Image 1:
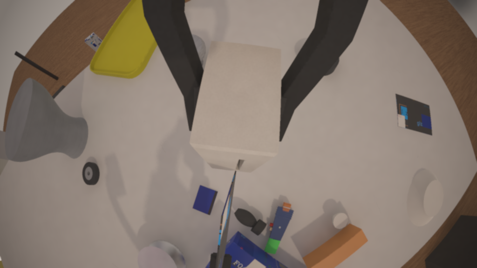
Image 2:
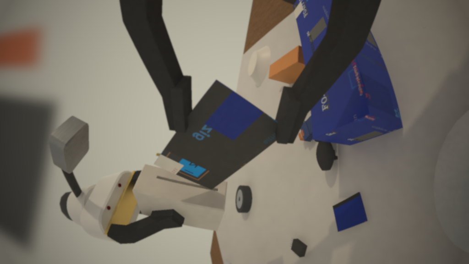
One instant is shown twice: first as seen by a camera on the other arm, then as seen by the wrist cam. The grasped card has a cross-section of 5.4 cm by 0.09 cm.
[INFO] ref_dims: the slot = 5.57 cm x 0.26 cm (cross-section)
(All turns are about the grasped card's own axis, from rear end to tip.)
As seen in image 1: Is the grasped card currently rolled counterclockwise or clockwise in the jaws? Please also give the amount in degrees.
clockwise, 4.5 deg

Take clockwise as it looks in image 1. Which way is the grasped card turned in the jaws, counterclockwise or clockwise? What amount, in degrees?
clockwise, 4.5 deg
